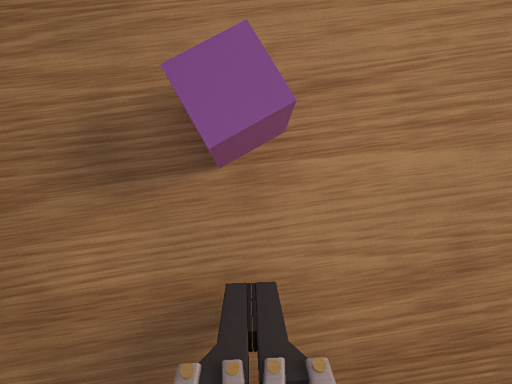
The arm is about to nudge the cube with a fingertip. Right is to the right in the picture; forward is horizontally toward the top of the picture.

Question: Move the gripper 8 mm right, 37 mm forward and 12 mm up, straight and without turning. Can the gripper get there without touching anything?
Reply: Yes
